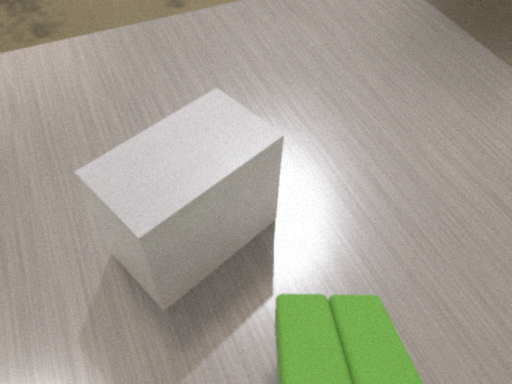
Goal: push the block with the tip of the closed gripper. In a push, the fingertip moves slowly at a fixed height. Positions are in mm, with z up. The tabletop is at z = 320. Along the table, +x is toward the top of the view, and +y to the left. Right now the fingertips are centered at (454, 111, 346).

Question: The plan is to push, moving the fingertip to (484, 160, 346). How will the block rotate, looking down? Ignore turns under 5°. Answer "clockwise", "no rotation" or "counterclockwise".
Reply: clockwise

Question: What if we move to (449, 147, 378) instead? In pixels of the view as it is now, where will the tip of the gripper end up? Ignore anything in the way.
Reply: (168, 268)

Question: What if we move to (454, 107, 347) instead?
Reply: (343, 308)
